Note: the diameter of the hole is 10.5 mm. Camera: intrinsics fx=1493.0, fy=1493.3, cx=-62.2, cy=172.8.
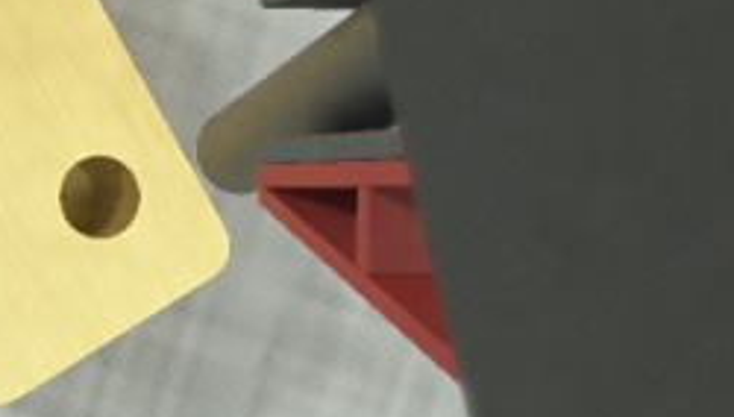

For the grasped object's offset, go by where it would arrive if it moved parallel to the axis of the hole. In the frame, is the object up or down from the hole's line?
It's up from the line in the frame.

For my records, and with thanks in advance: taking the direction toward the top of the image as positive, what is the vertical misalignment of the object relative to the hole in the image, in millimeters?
+4.2 mm

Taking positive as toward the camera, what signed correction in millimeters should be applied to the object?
+3.7 mm

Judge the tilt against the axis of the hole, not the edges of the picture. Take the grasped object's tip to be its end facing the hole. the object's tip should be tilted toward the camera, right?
yes

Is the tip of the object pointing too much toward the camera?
No

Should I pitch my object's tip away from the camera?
No.

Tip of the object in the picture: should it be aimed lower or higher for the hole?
higher
